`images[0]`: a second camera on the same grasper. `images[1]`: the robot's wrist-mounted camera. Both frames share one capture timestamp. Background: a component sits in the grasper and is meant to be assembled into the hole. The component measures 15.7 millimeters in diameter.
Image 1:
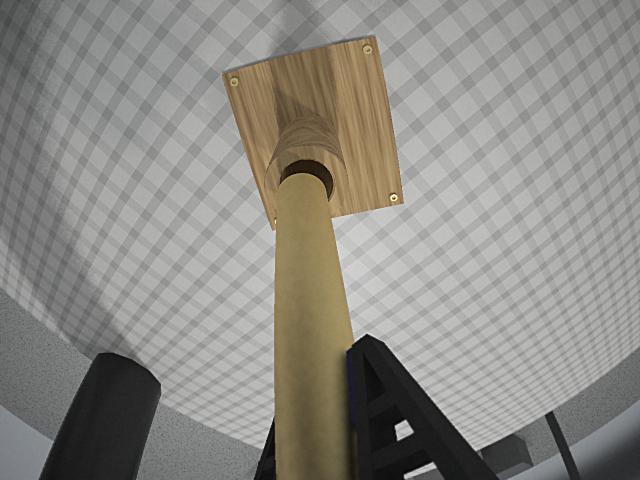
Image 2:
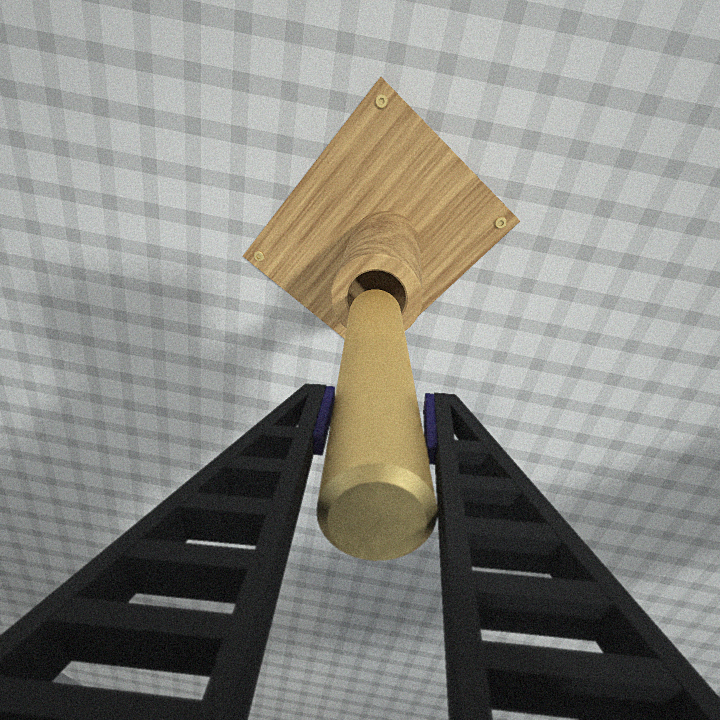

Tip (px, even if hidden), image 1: (301, 192)
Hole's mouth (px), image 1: (306, 185)
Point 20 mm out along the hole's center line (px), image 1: (304, 211)
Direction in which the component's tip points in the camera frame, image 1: [-0.08, -0.63, 0.77]
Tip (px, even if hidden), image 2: (375, 313)
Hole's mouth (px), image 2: (376, 299)
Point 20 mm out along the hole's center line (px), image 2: (371, 327)
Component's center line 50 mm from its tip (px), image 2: (375, 381)
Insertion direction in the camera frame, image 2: [0.09, -0.50, 0.86]
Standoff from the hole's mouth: 7.5 mm
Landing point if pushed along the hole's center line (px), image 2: (376, 303)
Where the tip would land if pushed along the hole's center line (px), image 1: (302, 183)

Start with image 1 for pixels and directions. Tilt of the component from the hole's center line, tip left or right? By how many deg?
Left, 5°

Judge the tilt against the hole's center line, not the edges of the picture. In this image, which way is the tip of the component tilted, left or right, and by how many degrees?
Left, 5 degrees

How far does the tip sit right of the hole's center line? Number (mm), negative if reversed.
-1.3

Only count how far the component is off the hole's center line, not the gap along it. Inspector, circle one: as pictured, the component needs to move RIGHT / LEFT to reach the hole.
Right

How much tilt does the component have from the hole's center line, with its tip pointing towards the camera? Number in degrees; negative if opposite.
7

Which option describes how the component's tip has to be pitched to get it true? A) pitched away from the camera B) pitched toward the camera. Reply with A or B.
A

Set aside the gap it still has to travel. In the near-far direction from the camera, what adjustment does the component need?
Move it farther from the camera.

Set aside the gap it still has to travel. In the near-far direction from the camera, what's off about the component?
It's too near the camera.
